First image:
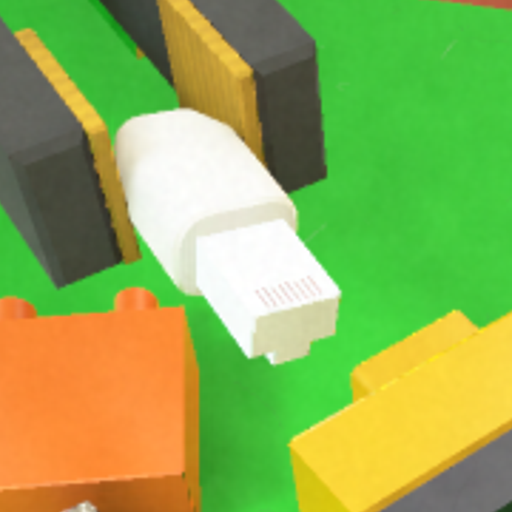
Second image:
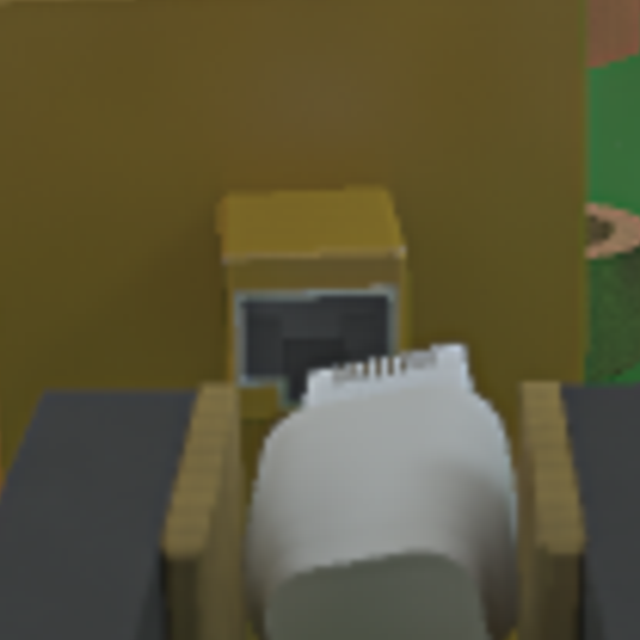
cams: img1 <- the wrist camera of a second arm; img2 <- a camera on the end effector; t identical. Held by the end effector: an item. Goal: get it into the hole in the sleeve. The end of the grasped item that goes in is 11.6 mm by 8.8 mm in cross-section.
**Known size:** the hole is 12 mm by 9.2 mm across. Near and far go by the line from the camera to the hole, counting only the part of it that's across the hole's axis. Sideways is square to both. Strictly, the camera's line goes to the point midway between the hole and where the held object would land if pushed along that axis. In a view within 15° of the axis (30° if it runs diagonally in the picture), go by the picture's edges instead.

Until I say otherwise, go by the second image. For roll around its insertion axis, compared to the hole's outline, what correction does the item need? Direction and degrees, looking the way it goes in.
Clockwise 11°
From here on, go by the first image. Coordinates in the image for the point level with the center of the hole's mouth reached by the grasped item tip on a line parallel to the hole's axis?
(368, 401)
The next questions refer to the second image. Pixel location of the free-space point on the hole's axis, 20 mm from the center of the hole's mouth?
(329, 432)
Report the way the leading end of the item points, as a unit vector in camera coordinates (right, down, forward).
[0.11, -0.29, 0.95]
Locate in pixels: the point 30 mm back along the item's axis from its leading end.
(381, 575)
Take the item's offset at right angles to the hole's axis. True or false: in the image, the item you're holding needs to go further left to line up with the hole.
True
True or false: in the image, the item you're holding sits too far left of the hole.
False
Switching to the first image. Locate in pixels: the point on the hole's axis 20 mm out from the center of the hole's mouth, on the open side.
(306, 282)
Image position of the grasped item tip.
(295, 326)
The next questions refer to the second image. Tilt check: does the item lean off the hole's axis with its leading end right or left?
Right
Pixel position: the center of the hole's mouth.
(316, 337)
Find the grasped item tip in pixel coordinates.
(395, 397)
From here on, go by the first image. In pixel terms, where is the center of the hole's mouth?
(405, 381)
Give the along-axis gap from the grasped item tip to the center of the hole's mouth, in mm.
14.4 mm
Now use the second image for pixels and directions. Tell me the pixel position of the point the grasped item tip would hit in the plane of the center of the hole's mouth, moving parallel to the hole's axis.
(380, 330)
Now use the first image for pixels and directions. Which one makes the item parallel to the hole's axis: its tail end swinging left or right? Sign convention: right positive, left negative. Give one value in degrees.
-6
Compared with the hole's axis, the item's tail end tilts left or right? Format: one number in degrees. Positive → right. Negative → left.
+6
